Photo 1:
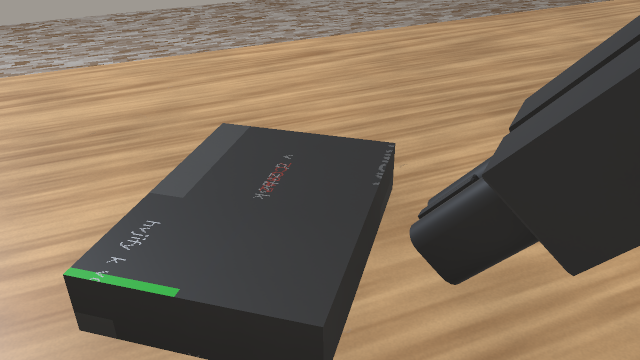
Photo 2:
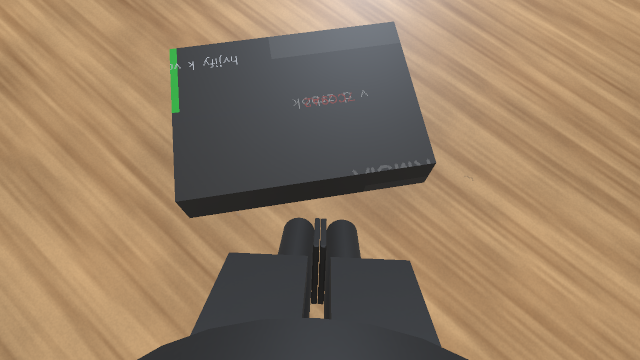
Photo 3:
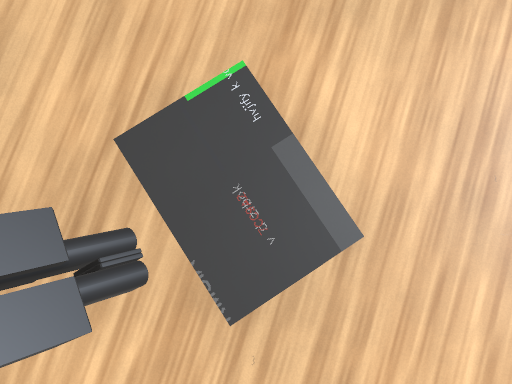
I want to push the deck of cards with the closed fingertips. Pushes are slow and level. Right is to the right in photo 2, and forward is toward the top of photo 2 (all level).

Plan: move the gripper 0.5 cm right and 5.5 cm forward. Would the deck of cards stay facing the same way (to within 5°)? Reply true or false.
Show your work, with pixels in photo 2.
The push goes from [319, 244] to [333, 112].
In photo 2, it goes mostly up.
The center of mass is at [296, 115]. Projected to the push's height, it's at [295, 110].
The push's line passes right of the center of mass.
Pushing up, right of the center of mass, turns it counterclockwise.
Answer: false
